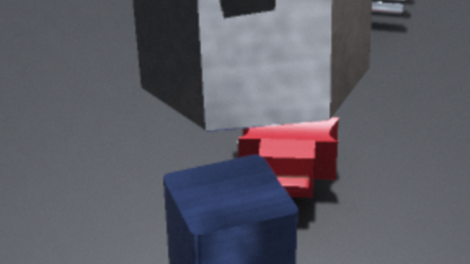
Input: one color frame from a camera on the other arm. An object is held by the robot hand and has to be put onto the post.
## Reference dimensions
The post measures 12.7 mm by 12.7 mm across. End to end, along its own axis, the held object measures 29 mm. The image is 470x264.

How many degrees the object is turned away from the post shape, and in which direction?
14° clockwise

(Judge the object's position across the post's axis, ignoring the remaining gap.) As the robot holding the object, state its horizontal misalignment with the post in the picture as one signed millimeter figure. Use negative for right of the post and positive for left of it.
-3.2 mm

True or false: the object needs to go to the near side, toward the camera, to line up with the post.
True

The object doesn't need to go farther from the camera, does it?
No, it doesn't.

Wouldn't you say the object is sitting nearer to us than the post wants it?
No

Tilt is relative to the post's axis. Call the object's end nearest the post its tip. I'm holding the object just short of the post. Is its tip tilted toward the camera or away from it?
Toward the camera.

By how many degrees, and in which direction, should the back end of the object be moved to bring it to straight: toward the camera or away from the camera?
4°, toward the camera
